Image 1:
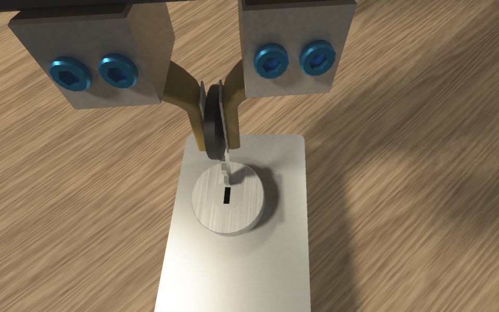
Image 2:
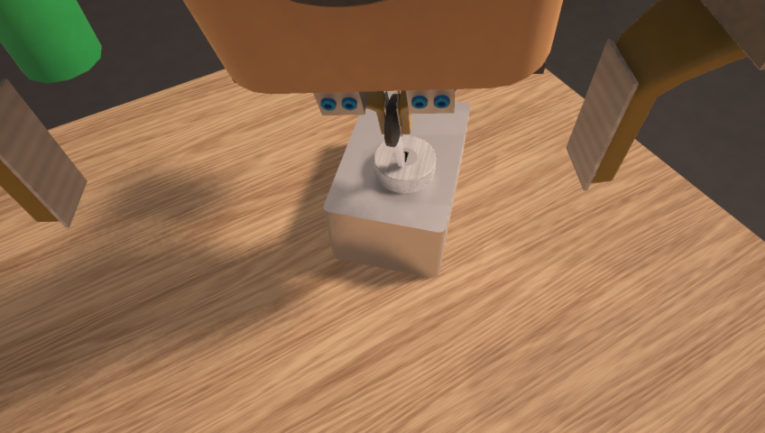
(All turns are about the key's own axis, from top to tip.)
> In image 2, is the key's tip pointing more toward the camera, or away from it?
away
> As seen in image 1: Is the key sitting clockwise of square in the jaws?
yes
